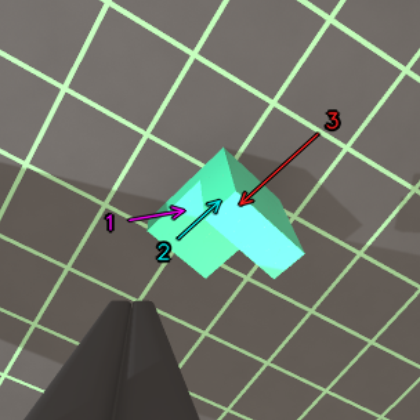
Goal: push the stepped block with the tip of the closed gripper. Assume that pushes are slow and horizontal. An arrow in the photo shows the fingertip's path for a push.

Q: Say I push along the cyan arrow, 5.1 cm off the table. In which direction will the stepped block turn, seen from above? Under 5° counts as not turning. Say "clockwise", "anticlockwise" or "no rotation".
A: clockwise
